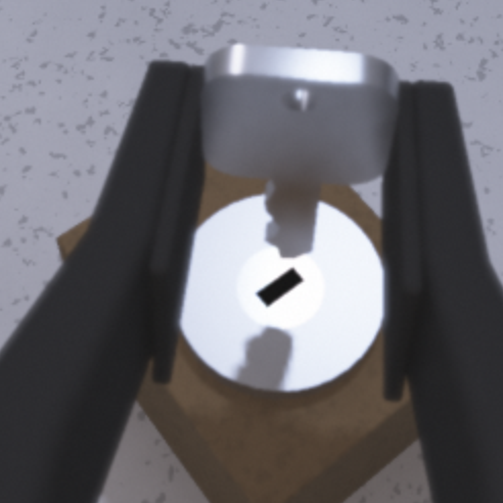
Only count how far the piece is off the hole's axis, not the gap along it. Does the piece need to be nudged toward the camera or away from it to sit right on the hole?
Away from it
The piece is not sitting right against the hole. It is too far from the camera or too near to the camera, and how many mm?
Too near to the camera, by 1 mm.
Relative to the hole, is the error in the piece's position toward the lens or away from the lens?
Toward the lens
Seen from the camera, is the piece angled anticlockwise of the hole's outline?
No
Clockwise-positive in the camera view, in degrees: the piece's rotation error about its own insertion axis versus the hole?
42°
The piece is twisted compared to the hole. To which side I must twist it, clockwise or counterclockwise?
Counterclockwise
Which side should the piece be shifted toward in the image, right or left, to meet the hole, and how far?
Left, 1 mm
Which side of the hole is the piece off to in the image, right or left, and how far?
Right, 1 mm
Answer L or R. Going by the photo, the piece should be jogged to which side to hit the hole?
L
